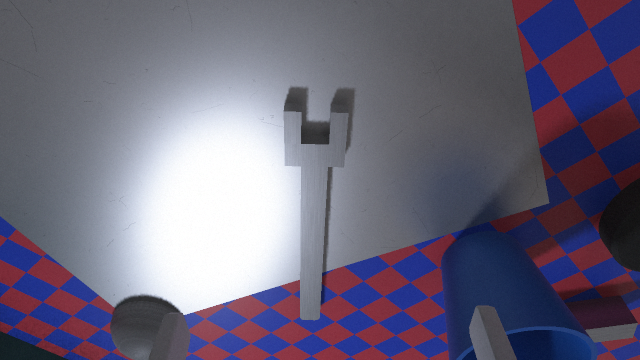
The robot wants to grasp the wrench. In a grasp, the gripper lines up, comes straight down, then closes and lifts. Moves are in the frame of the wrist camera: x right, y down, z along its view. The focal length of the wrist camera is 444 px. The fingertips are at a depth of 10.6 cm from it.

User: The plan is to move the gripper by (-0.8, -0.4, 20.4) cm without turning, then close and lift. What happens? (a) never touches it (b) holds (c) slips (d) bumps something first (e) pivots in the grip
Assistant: b
